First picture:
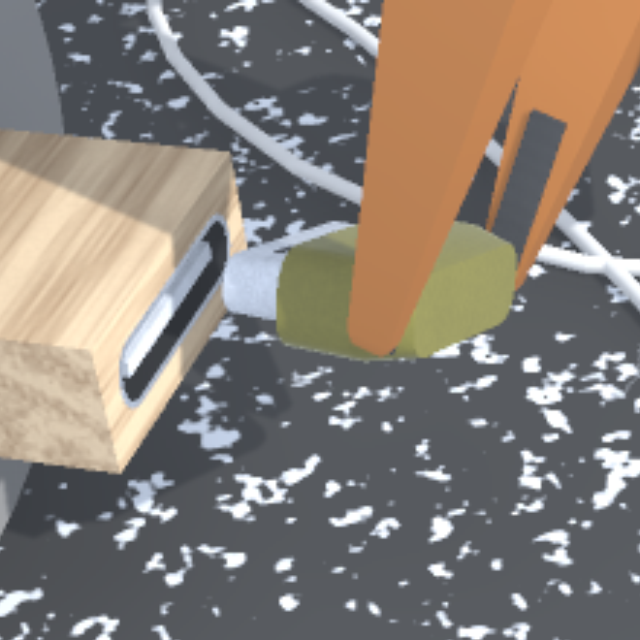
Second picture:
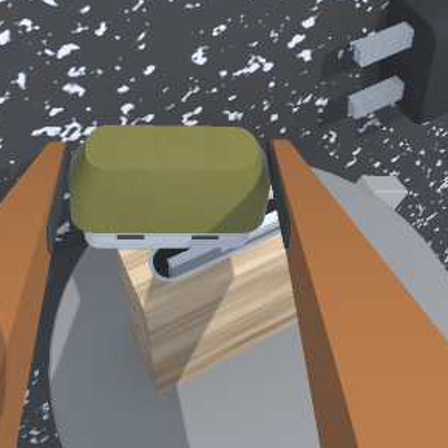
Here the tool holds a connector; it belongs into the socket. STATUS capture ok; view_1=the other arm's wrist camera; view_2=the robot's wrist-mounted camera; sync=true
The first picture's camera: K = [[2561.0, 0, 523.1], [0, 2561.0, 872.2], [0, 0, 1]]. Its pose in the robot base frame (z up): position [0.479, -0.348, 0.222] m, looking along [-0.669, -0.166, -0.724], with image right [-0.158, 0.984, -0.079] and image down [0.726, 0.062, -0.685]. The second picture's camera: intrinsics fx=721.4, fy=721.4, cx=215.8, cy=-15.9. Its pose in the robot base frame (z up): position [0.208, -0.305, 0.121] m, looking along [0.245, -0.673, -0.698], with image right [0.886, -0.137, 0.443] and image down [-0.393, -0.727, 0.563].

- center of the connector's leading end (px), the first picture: (283, 264)
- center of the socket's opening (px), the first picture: (176, 309)
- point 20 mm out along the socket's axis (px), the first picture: (328, 327)
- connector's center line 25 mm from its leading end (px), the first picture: (466, 299)
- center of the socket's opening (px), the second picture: (225, 236)
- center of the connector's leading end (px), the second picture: (167, 232)
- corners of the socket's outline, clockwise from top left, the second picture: (148, 253), (283, 193), (300, 219), (162, 283)
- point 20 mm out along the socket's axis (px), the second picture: (225, 178)
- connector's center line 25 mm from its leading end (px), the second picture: (172, 147)
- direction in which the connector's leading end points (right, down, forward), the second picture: [-0.07, 0.81, 0.59]
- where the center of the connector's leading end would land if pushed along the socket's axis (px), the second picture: (169, 257)
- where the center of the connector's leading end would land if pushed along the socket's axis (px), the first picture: (216, 257)

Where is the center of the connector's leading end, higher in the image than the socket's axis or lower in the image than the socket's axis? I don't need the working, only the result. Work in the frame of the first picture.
higher

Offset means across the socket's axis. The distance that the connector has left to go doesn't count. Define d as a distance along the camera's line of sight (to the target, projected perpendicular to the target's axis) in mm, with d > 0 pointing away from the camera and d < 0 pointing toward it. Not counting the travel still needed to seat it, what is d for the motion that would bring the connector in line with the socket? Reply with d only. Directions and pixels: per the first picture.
-11

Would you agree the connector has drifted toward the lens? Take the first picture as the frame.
No

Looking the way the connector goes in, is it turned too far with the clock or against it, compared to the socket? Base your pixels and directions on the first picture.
With it

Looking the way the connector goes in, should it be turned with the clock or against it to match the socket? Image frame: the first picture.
Against it

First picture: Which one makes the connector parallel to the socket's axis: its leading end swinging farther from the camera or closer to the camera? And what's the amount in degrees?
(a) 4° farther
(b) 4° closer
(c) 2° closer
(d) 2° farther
b

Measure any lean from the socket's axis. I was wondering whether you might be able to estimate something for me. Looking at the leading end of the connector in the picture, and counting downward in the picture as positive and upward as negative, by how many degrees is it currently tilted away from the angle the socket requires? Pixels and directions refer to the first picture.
-4°
